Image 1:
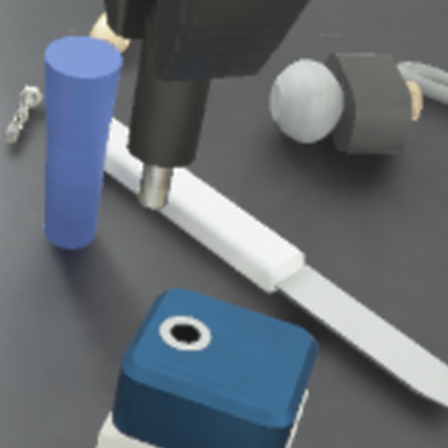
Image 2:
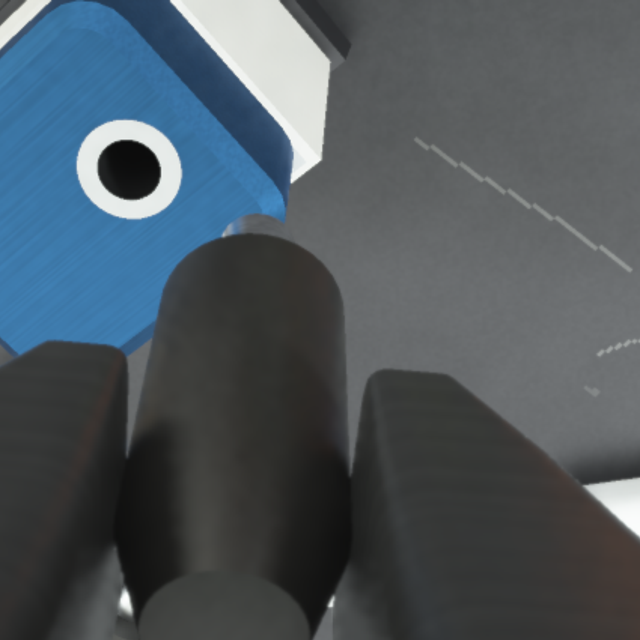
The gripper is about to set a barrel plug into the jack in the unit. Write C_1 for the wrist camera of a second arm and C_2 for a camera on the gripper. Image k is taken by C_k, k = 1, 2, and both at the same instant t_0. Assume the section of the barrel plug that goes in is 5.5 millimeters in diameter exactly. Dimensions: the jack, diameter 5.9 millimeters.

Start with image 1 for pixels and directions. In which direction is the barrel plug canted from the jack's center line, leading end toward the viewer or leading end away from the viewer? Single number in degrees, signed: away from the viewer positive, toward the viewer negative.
-2

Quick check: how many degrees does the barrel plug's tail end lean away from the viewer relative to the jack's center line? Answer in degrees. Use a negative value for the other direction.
2

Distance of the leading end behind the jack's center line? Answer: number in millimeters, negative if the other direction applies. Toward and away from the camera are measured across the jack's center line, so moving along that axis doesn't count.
8.6

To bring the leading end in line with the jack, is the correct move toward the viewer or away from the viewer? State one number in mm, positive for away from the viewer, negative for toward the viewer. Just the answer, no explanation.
-8.6

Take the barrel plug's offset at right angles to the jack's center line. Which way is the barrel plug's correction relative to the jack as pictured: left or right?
Right
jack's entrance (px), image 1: [185, 333]
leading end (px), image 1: [152, 203]
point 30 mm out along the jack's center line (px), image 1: [215, 199]
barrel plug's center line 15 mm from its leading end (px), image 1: [164, 129]
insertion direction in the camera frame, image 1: [-0.14, 0.79, 0.60]
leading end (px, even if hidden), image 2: [258, 242]
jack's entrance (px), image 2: [129, 170]
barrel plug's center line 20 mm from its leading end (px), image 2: [245, 390]
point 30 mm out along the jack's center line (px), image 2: [59, 333]
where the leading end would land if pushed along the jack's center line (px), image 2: [276, 140]
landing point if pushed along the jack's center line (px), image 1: [136, 294]

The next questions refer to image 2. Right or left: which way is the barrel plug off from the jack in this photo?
It's off to the right.
